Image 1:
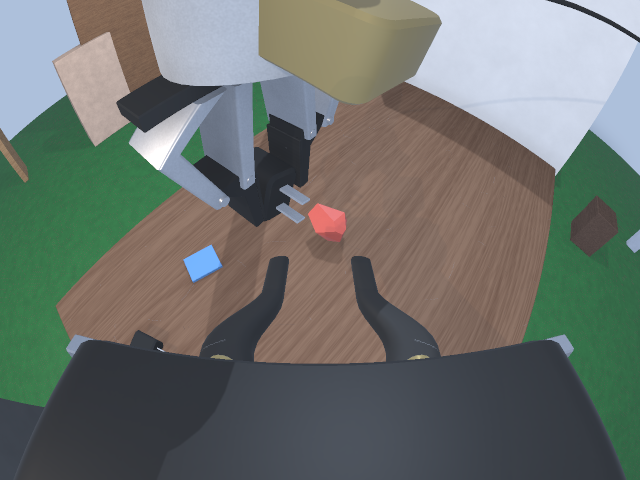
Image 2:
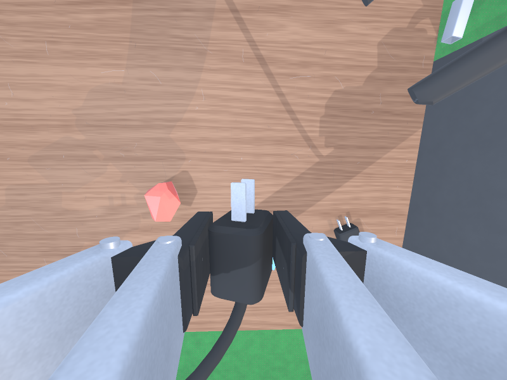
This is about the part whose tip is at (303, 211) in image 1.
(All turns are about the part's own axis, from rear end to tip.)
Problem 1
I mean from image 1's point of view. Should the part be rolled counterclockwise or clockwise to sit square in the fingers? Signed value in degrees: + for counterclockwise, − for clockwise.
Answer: 19
